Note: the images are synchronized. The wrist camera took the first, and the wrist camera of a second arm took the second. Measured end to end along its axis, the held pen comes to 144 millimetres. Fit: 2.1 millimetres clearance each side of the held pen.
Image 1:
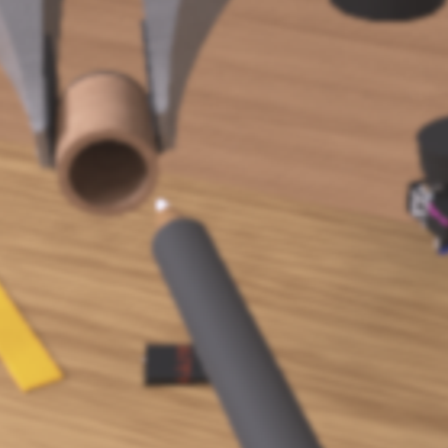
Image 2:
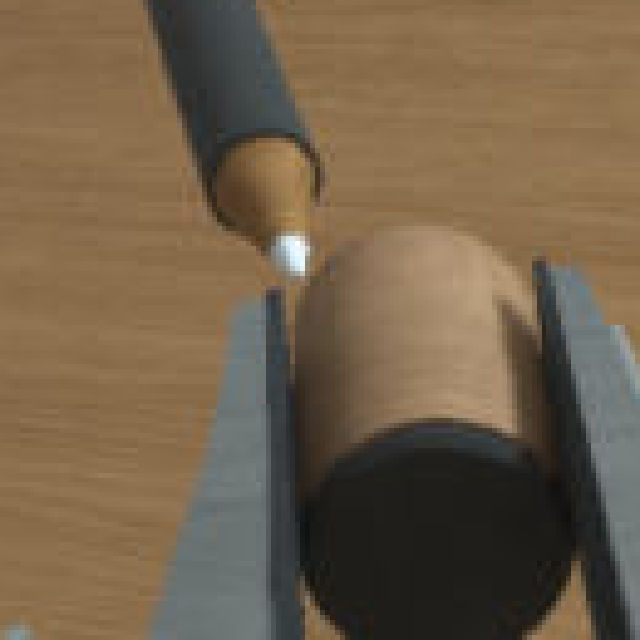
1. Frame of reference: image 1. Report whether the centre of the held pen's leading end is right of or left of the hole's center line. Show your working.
Leading end at (160, 203), hole at (108, 174)
Gap along the axis ≈ 10.8 mm
Pushed straight in, it lands at (157, 173)
Its miss has a component of 49.2 px right
Scale that way ≈ 5.57 px/mm
Offset = 49.2 / 5.57 = 8.8 mm
Answer: right
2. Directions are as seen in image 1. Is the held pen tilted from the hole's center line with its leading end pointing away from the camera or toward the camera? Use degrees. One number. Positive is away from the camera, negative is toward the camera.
+1
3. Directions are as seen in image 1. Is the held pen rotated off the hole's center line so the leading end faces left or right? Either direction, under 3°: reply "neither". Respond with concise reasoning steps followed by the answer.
Leading end at (160, 203)
50 mm back along its center line: (238, 361)
If it were straight, that would be at (179, 375)
The difference has a component of 60.5 px right
At about 6.75 px/mm, that's 60.5 / 6.75 = 9.0 mm
Its tail end leans asin(9.0 / 50) = 10° that way, so its leading end points left
Answer: left
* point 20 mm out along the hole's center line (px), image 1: (111, 232)
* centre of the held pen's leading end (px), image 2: (297, 276)
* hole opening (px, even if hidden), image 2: (413, 331)
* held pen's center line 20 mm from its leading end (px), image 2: (252, 150)
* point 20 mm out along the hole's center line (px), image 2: (396, 186)
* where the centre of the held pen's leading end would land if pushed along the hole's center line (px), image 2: (300, 360)
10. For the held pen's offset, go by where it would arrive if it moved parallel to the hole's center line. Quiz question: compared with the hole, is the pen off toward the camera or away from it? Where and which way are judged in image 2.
Away from it
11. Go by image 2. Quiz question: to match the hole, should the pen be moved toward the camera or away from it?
Toward it
